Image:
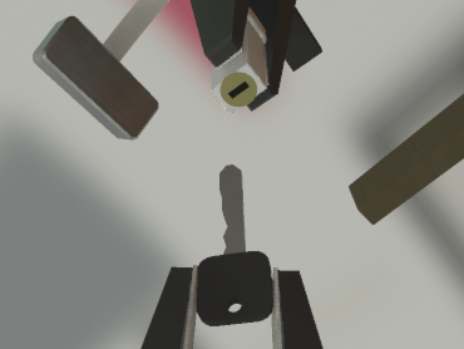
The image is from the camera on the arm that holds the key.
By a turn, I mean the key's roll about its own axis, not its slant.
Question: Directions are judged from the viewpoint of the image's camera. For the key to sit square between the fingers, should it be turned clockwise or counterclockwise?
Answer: clockwise
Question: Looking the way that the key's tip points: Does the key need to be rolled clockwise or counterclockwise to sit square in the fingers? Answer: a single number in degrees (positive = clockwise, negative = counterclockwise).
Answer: 12
